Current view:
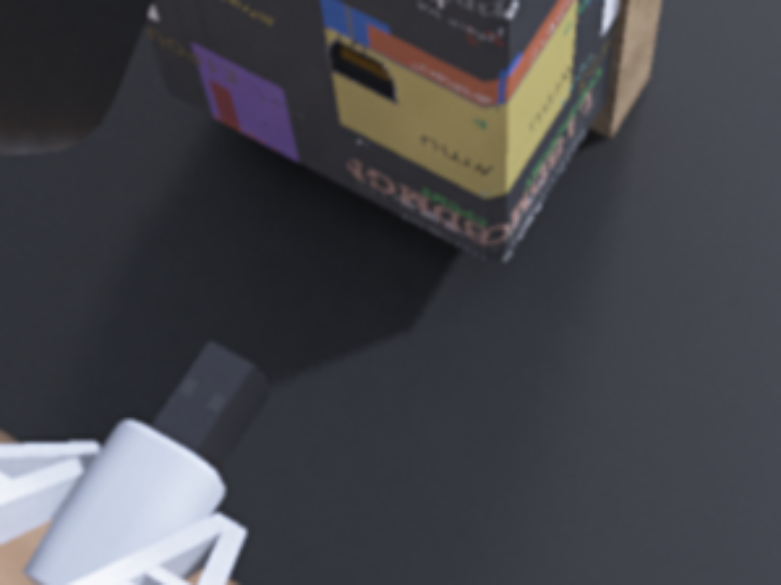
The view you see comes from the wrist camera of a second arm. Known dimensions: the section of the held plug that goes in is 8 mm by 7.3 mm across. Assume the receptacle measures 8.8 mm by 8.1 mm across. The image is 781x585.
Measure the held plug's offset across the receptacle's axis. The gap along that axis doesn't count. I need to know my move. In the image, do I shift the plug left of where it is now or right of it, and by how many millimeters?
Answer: Left of it, 7.0 mm
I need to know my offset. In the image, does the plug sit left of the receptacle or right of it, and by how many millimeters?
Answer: Right of it, 7.0 mm
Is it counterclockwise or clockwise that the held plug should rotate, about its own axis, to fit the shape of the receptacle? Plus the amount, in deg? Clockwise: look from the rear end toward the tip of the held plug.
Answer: 1° clockwise
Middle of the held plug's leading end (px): (237, 363)
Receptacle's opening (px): (361, 69)
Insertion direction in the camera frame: [0.50, -0.80, 0.32]
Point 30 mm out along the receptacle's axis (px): (218, 276)
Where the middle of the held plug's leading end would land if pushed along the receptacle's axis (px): (413, 101)
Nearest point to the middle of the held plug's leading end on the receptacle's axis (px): (182, 329)
